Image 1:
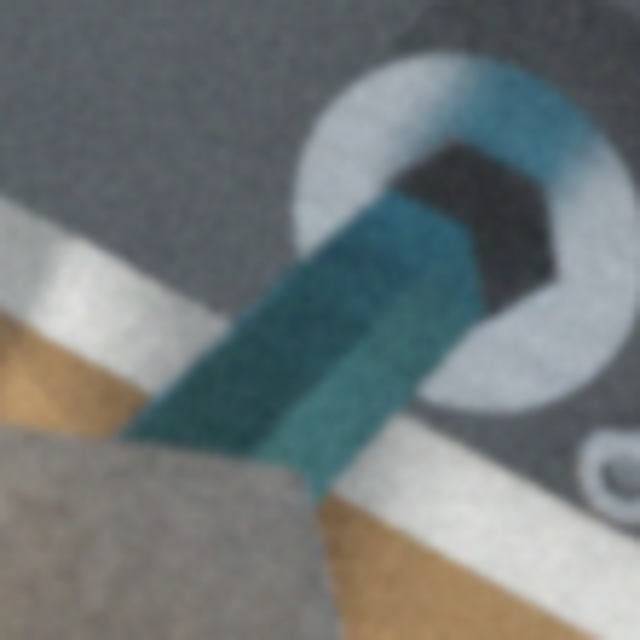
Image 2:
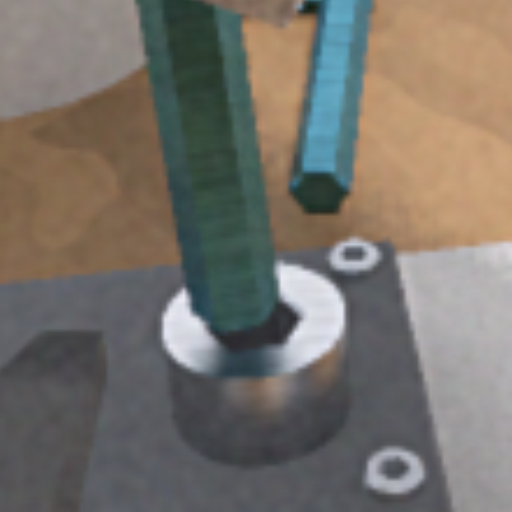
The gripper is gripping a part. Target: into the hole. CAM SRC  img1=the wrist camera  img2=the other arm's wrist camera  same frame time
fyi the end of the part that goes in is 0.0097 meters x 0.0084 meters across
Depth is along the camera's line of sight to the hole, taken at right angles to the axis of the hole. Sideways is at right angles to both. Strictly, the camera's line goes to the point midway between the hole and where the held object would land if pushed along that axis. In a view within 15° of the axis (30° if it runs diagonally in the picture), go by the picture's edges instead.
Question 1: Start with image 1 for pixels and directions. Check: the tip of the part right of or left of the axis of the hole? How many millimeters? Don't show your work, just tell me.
left, 1.2 mm

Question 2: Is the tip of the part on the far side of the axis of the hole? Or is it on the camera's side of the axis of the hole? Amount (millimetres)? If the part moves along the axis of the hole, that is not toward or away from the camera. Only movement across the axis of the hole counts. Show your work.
Image 1: tip at (408, 272), hole at (466, 239)
Image 2: tip at (236, 308), hole at (253, 318)
Let g be the gap along the axis, d the offset away from image 1's camera, and s the offset to the right in image 1
s ≈ -1.2 mm
In image 1 it looks 3.3 mm out along the axis: 0.51 g + 0.86 d + 0.01 s = 3.3
In image 2 it looks 1.3 mm out along the axis: 0.79 g - 0.59 d - 0.17 s = 1.3
Solving: g = 3.0 mm, d = 2.1 mm
=> far side, 2.1 mm

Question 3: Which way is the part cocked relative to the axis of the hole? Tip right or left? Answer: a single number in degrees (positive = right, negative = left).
2
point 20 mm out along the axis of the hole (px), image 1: (327, 409)
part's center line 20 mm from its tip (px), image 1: (247, 437)
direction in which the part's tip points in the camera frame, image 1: [0.42, -0.56, 0.71]
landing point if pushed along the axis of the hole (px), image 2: (238, 330)
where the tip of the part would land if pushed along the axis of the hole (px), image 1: (427, 250)

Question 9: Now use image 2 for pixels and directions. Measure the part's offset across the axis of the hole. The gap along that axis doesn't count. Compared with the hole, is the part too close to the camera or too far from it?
Too close

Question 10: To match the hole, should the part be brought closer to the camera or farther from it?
Farther
